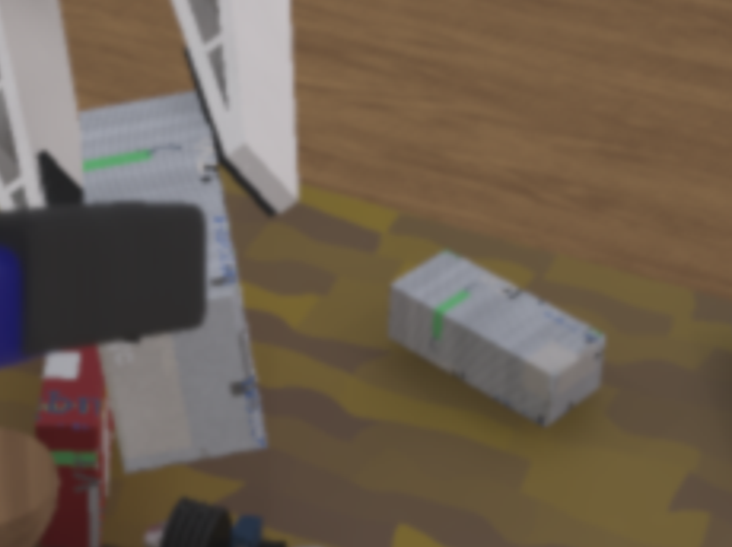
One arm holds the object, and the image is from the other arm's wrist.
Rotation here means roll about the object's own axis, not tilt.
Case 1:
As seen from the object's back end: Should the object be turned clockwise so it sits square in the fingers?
Yes
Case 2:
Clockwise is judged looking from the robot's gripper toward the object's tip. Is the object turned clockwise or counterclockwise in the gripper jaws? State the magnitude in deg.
Counterclockwise, 27°
